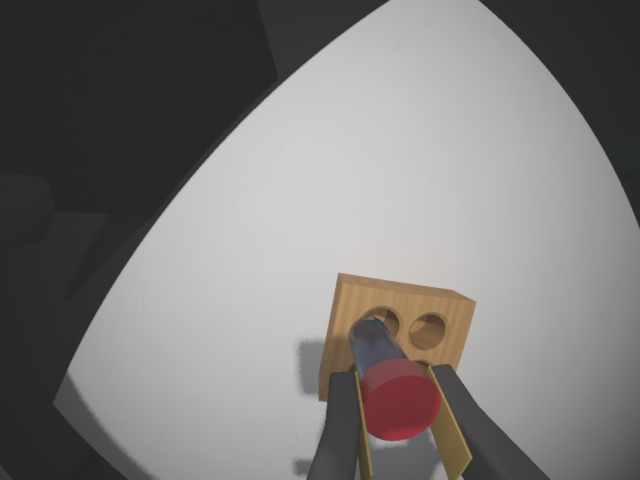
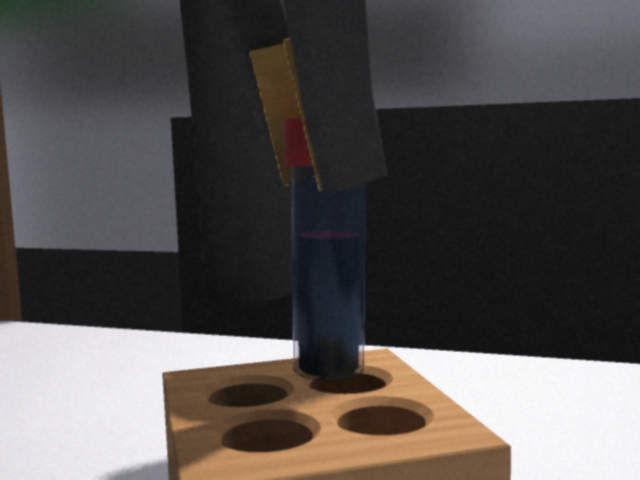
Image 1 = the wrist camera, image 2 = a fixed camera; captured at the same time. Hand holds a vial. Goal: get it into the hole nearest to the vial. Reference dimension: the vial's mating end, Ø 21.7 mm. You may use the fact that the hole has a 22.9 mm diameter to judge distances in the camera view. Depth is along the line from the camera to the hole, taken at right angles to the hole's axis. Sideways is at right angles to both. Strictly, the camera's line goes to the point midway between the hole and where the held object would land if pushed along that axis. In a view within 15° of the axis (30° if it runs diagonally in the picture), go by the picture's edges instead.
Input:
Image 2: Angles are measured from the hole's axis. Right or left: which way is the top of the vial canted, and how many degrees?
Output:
Right, 1.6 degrees

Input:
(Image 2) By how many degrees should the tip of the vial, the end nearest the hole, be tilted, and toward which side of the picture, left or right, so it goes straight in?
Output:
1.6° to the right

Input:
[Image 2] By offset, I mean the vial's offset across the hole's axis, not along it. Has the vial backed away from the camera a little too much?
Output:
Yes

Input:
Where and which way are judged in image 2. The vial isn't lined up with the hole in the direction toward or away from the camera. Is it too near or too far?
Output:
Too far

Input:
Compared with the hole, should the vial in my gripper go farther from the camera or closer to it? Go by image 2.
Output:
It should go closer to the camera.

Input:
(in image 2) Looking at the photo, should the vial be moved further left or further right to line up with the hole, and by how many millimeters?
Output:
Further right, 5.6 mm

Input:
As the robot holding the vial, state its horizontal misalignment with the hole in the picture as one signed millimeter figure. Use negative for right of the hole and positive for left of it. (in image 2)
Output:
+5.6 mm

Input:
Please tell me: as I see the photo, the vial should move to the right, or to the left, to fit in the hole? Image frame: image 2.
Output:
To the right
